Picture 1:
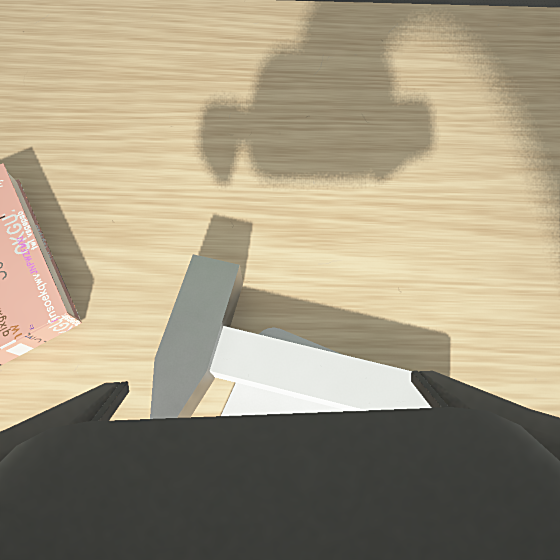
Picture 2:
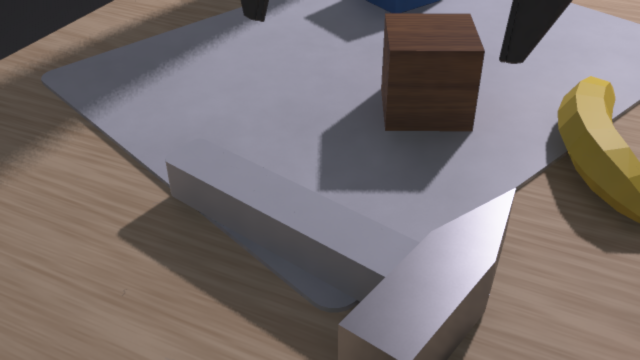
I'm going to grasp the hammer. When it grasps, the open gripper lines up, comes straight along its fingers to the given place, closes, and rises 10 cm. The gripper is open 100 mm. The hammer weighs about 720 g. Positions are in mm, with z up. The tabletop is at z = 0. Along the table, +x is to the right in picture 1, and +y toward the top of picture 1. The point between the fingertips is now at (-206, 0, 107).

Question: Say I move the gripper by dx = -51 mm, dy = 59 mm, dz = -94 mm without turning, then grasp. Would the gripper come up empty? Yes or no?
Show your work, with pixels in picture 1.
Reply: Open fingertips: (112, 310) and (270, 305)
Their height above the table: 12 mm
Way in: clear.
The fingers overlap it by 24 mm from their tips.
Width at the pads: 33 mm
Once gripped, the pads press on it about 10° from head-on.
Weight: about 720 g
Center of mass: (206, 341)
The pads can hold that.
Answer: No

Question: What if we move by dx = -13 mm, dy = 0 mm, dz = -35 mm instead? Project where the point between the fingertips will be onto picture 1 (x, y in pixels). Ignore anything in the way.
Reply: (241, 392)

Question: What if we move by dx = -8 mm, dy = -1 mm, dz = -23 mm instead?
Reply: (251, 392)

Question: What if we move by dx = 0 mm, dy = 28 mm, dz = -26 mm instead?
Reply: (272, 325)

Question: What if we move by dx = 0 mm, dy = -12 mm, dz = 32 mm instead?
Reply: (270, 408)
